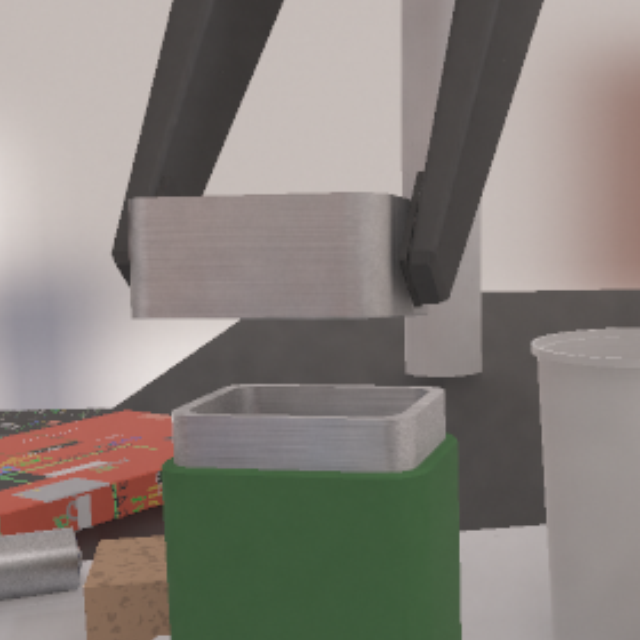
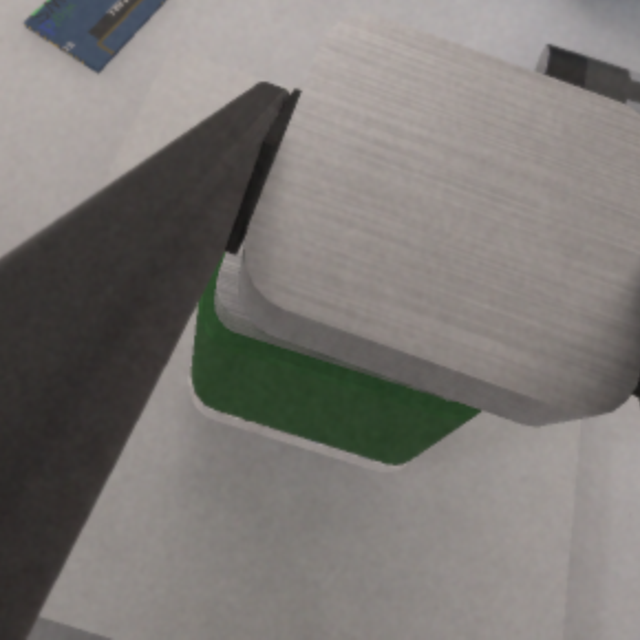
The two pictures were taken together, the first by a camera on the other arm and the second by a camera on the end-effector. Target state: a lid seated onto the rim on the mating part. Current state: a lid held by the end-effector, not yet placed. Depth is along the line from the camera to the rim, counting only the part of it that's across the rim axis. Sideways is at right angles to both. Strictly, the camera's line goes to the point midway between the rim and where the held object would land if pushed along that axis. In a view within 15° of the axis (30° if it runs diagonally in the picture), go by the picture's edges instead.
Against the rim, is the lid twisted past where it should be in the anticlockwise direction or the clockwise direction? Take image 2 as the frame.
clockwise
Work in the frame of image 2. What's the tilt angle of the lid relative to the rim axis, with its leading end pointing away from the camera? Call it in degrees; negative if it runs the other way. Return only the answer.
5
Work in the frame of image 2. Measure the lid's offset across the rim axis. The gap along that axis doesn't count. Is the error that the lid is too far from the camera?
No
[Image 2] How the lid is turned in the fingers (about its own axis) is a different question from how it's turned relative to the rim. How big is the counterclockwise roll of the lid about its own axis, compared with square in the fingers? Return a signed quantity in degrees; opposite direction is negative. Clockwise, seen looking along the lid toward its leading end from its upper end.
0
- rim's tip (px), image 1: (313, 400)
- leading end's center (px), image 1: (285, 316)
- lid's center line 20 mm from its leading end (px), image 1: (283, 206)
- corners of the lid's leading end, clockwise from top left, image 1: (116, 319), (206, 315), (436, 314), (382, 318)
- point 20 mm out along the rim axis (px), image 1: (309, 290)
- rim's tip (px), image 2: (382, 237)
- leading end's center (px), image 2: (434, 233)
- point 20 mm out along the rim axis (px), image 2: (408, 189)
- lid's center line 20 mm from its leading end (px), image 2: (469, 195)
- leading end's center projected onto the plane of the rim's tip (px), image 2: (412, 265)
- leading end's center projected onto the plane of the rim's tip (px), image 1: (288, 397)
